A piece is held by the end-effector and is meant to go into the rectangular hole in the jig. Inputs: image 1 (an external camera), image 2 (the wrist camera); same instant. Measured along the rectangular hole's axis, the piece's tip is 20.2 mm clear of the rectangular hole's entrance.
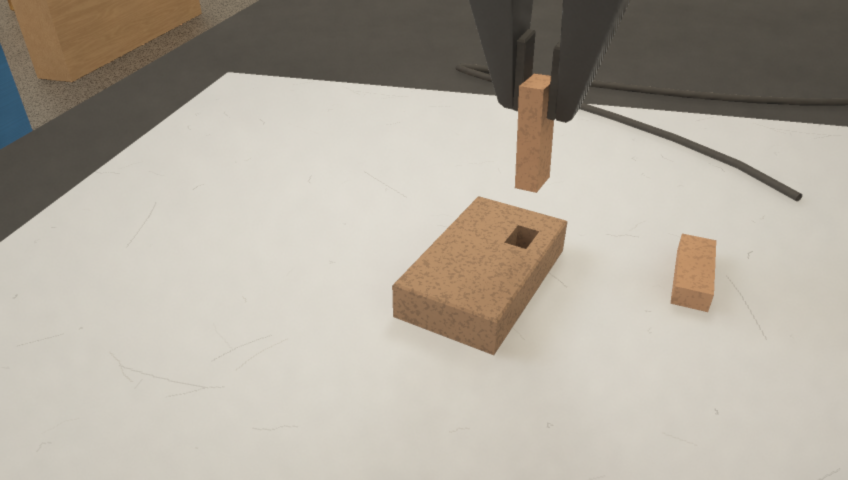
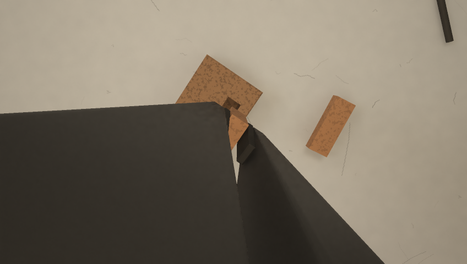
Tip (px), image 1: (532, 182)
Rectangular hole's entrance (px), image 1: (522, 236)
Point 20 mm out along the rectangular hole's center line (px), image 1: (528, 180)
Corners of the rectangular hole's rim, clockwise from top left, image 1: (518, 225), (539, 231), (526, 249), (503, 242)
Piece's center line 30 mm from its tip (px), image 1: (538, 81)
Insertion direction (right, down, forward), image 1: [0.00, 0.82, 0.57]
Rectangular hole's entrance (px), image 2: (228, 110)
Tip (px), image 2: (231, 121)
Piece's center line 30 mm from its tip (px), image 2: (231, 132)
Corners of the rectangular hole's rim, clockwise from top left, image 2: (228, 96), (240, 105), (227, 124), (215, 116)
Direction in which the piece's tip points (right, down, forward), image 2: [-0.01, -0.16, 0.99]
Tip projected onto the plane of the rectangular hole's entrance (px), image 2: (229, 114)
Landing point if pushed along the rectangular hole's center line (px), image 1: (525, 240)

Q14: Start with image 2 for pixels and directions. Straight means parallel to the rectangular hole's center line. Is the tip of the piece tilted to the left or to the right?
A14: The tip is tilted to the right.

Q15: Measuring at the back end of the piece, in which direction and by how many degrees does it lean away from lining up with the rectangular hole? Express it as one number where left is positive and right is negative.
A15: +2°

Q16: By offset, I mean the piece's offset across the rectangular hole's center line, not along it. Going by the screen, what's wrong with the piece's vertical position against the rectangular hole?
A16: It's low

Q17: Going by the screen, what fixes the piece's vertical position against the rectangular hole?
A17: Bring it higher

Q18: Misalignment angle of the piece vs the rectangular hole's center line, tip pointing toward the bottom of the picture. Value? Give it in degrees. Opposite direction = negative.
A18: 2

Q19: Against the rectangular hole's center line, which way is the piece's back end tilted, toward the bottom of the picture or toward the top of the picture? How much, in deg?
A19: Up, 2°

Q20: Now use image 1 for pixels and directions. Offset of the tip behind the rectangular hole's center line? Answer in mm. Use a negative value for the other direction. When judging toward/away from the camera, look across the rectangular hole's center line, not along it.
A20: -2

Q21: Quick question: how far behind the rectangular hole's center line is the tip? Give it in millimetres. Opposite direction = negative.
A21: -2

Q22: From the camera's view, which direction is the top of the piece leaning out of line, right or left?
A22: Left

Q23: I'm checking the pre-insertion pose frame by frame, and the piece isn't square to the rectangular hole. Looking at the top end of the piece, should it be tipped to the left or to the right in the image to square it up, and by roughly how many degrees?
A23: To the right, about 3°
